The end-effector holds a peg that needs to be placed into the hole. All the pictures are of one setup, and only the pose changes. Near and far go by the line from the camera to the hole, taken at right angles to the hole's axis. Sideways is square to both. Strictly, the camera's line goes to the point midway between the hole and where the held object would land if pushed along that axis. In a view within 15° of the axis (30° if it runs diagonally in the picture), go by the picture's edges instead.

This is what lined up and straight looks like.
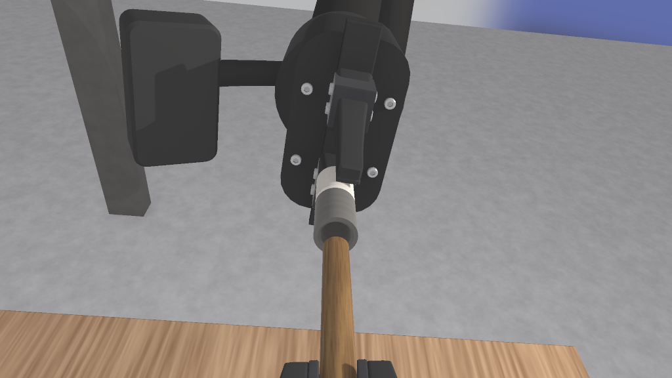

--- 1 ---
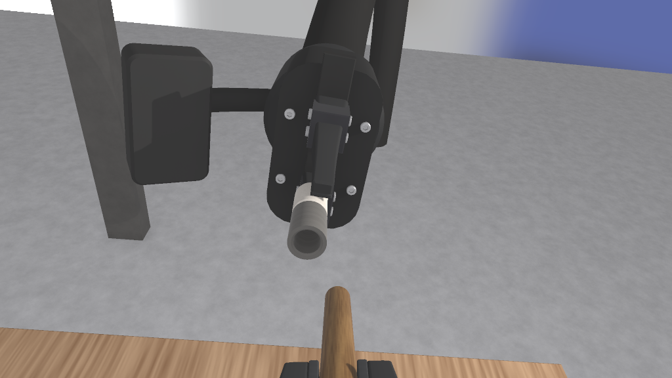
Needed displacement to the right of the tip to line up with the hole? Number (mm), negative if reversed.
-10

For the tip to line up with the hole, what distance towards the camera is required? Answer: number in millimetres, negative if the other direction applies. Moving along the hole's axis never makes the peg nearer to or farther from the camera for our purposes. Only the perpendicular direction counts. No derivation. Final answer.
5

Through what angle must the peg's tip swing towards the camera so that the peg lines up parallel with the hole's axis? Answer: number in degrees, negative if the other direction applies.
18
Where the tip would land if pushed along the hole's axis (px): (336,257)
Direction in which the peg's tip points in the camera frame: [0.00, -0.11, 0.99]

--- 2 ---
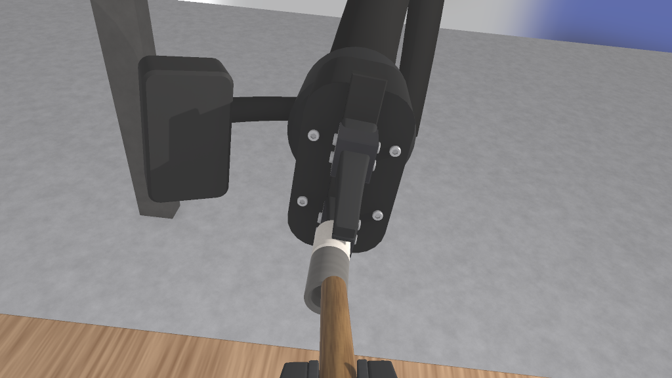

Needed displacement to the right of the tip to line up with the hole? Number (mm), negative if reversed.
-2

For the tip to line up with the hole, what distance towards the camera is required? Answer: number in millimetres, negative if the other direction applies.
-6

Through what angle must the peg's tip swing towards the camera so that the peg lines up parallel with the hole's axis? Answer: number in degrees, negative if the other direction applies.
17
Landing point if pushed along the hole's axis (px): (334,284)
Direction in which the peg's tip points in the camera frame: [-0.02, -0.18, 0.98]

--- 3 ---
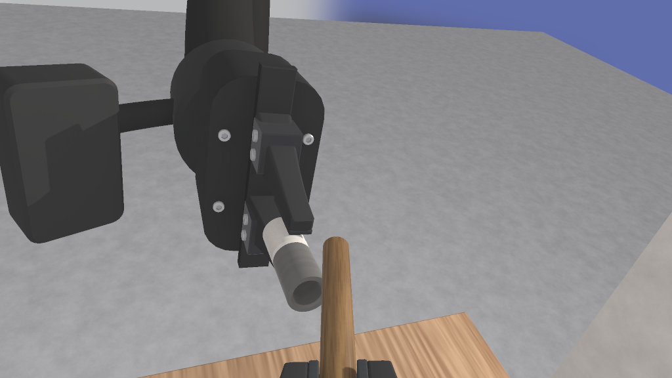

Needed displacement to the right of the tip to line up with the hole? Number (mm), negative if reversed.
-13

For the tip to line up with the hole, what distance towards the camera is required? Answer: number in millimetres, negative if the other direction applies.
-12

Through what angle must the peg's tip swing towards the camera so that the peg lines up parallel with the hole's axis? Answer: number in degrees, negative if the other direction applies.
8
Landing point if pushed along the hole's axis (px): (333,244)
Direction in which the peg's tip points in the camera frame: [-0.01, -0.47, 0.88]

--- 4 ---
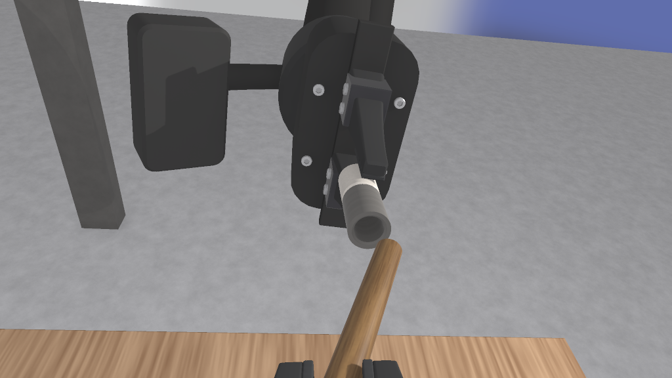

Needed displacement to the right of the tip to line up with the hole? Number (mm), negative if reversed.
-4
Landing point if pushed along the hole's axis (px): (382,229)
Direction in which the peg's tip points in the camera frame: [0.30, -0.46, 0.84]
